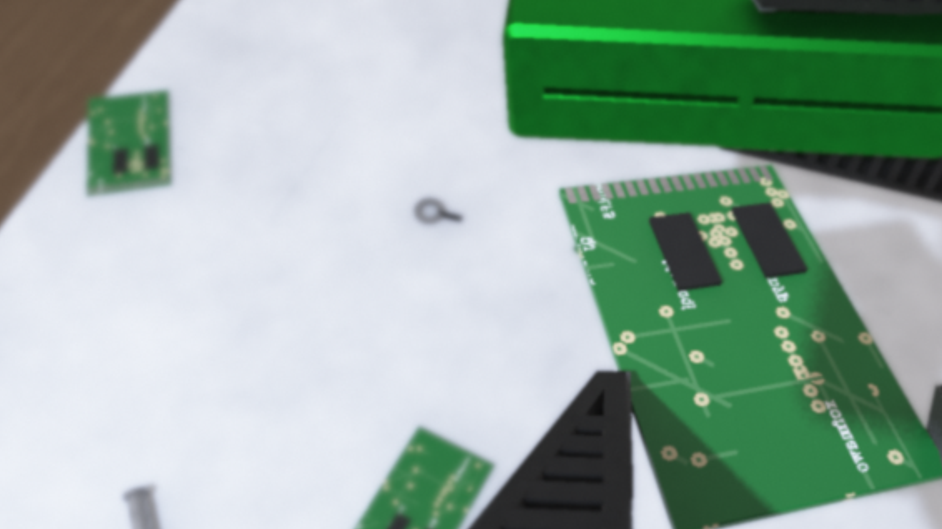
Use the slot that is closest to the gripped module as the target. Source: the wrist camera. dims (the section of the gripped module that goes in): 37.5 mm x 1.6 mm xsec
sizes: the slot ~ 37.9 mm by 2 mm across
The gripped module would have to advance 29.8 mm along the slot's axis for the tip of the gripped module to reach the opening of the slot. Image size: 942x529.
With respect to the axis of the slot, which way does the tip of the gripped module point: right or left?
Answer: Left
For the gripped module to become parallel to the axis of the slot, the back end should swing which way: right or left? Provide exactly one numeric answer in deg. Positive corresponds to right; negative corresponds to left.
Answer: -17
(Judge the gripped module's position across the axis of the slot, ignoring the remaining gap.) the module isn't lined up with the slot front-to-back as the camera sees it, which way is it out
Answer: forward, toward the camera
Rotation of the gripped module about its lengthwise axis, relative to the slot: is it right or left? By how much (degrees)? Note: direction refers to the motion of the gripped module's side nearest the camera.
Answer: Right, 4°
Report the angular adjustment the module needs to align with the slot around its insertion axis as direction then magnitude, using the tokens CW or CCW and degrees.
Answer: CCW 4
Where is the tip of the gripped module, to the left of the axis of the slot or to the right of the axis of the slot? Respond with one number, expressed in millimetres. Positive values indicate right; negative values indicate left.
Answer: 5
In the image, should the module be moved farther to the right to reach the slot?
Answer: No
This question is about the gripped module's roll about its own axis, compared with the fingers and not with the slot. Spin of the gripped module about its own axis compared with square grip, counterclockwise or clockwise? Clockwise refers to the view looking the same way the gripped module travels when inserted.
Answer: Clockwise
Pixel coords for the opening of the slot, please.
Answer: (641, 96)
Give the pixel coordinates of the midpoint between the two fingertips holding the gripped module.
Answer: (779, 406)
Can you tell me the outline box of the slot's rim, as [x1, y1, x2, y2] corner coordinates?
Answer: [544, 88, 739, 105]
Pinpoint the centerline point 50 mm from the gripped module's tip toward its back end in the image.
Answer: (785, 433)
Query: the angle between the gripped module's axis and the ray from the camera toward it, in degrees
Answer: 47°
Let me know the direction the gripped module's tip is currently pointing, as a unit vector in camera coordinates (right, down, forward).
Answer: [-0.27, -0.73, 0.63]
